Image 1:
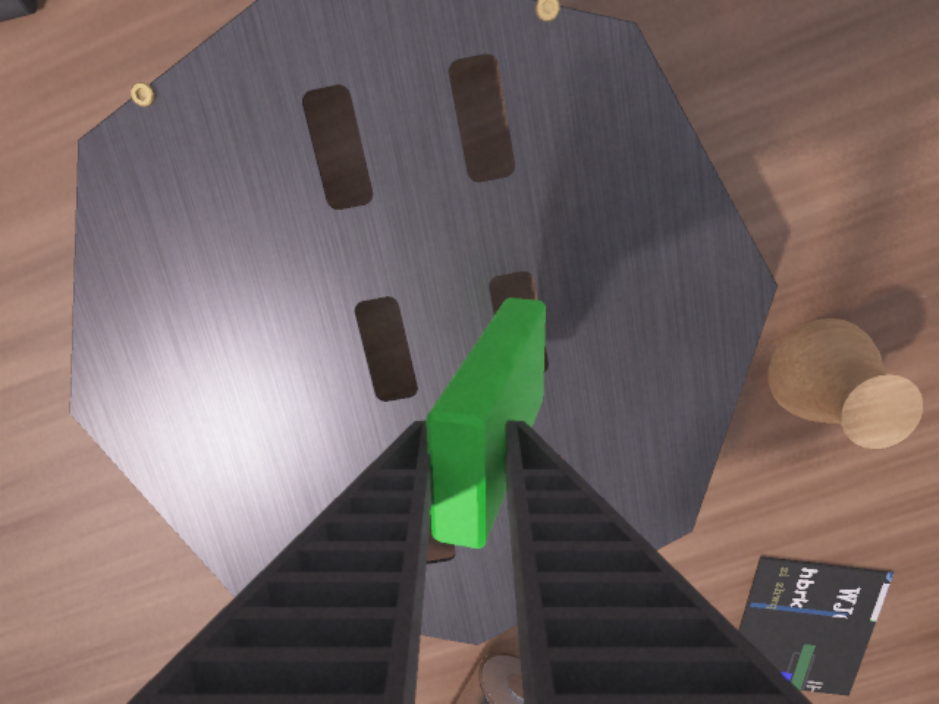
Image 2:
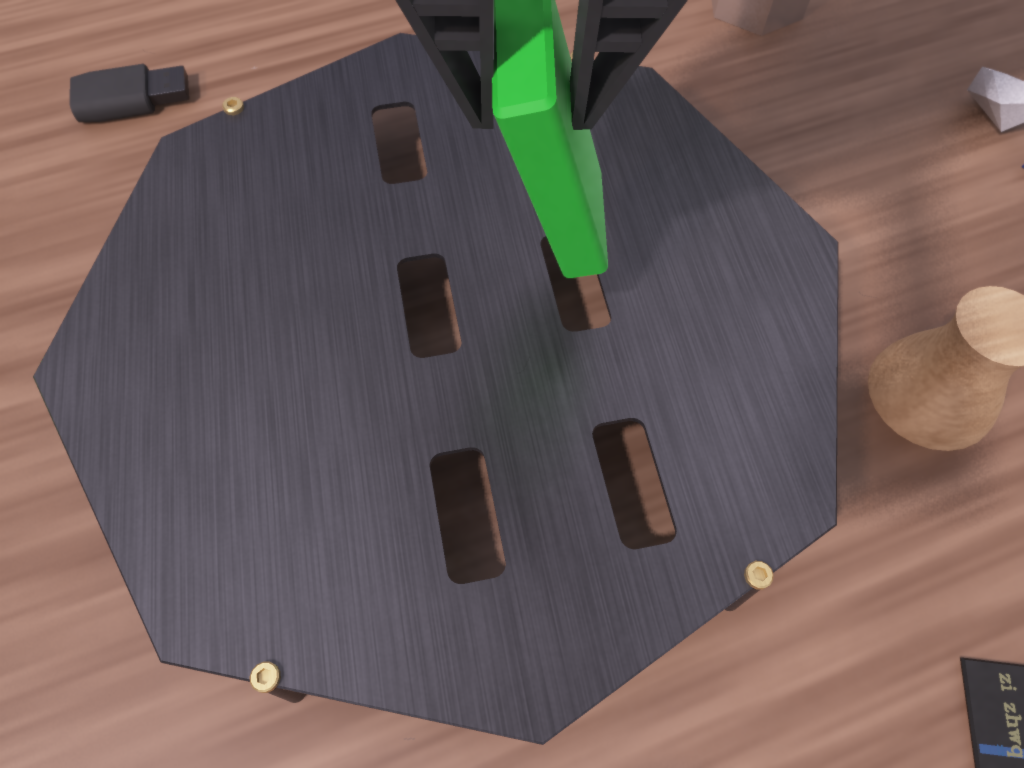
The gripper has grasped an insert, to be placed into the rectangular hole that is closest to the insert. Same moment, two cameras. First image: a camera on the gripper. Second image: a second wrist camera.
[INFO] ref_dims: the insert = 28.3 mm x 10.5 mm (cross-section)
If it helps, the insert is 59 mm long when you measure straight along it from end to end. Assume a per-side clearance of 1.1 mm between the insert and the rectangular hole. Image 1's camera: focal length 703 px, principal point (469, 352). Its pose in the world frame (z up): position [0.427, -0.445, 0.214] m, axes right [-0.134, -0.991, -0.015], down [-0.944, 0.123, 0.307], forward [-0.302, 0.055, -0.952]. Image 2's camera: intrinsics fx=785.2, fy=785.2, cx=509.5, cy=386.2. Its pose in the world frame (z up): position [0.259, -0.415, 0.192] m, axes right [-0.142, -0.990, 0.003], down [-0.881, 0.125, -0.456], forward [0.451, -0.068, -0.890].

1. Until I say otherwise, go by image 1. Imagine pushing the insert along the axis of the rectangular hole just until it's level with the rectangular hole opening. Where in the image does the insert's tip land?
(519, 326)
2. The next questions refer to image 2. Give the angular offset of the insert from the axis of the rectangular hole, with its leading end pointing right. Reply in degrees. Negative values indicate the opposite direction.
14
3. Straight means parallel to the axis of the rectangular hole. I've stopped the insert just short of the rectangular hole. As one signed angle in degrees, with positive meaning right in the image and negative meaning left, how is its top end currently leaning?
-14°
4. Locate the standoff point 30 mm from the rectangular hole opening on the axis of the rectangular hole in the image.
(585, 201)
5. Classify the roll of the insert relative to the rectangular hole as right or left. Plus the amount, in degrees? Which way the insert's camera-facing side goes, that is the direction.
Left, 11°
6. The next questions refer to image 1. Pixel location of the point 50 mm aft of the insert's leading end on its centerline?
(468, 459)
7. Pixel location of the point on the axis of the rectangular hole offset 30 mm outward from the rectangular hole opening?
(525, 360)
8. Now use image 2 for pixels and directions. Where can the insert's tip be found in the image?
(582, 223)
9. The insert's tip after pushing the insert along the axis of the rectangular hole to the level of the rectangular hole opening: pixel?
(575, 279)
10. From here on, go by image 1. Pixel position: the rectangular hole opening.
(519, 326)
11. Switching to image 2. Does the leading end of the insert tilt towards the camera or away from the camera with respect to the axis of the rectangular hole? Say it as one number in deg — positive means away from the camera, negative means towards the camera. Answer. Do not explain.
10
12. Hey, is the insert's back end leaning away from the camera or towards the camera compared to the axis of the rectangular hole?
Towards
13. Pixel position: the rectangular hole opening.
(574, 279)
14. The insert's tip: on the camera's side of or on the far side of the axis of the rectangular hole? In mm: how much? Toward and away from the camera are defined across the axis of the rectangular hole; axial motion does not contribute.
0.0 mm
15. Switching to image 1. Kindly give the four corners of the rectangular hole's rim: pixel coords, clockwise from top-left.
(487, 277), (532, 269), (550, 373), (506, 380)
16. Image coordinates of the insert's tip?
(524, 350)
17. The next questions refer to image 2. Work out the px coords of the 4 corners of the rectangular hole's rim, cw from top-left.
(538, 236), (584, 229), (614, 325), (564, 333)
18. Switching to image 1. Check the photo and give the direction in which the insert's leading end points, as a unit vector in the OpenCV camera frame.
[0.28, -0.41, 0.87]
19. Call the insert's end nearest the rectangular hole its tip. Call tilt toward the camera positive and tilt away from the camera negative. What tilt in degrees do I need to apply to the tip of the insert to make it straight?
-4°
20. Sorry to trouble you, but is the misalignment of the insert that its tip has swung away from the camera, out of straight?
No
